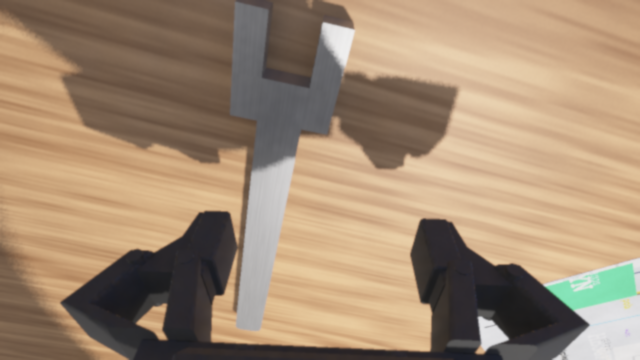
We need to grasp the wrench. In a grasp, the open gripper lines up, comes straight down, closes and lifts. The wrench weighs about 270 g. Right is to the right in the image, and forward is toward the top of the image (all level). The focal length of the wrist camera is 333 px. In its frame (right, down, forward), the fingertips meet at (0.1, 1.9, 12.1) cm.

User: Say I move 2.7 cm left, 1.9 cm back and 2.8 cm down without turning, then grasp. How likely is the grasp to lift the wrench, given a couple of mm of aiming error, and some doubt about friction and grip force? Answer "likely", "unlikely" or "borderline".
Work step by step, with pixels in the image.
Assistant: Open fingertips: (198, 211) and (337, 216)
Their height above the table: 0.6 cm
Way in: clear.
The fingers overlap it by 0.4 cm from their tips.
Width at the pads: 1.9 cm
Once gripped, the pads press on it head-on.
Weight: about 270 g
Center of mass: (266, 213), 0.1 cm horizontally from the middle of where it's gripped
The pads can hold that.
Answer: likely

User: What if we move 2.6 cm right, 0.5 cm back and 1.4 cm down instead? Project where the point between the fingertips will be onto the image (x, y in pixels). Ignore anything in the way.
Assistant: (389, 216)

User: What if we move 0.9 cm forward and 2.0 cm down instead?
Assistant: (325, 179)

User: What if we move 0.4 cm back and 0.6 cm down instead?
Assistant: (324, 230)

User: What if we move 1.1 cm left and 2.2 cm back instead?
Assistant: (297, 270)

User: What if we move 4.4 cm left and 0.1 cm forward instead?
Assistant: (202, 227)

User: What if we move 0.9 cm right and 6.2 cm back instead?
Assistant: (341, 321)
